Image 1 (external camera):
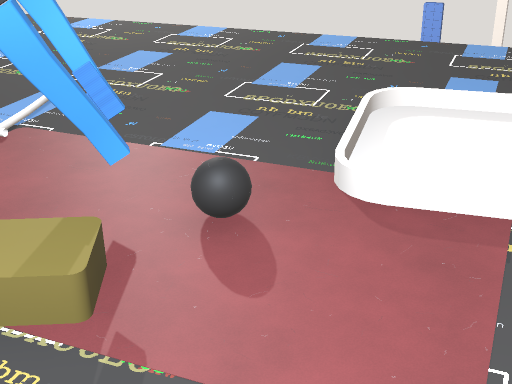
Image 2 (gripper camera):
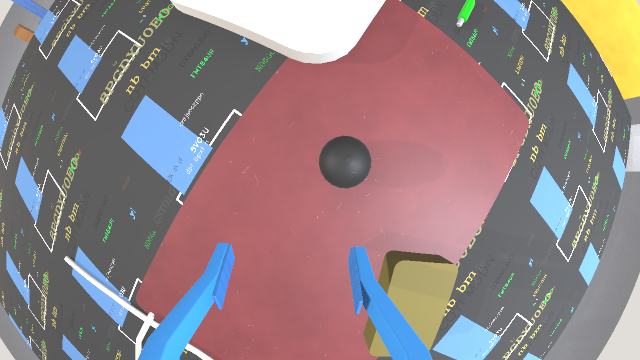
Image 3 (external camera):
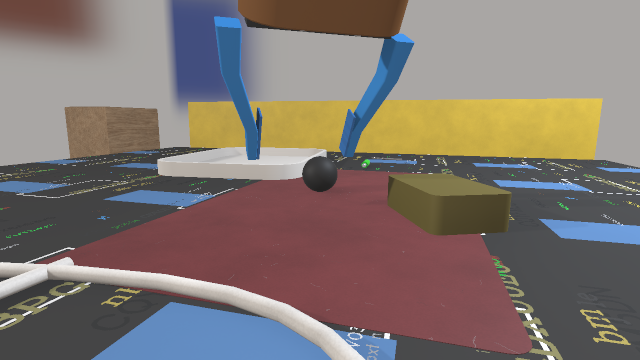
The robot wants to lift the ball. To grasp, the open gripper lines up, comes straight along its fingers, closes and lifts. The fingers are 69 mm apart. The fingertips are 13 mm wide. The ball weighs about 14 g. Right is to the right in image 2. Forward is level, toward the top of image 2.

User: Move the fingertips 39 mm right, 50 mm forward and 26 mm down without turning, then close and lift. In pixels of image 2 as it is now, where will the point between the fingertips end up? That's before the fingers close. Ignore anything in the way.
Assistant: (350, 168)

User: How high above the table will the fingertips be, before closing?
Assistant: 17 mm

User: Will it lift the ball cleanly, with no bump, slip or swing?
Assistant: Yes
